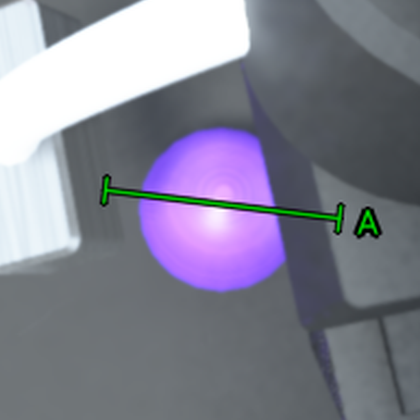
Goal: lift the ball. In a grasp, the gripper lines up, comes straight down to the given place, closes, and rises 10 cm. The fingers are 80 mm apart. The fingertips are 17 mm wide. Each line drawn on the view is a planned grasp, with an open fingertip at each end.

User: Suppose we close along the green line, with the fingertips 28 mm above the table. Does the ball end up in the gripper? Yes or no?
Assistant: Yes
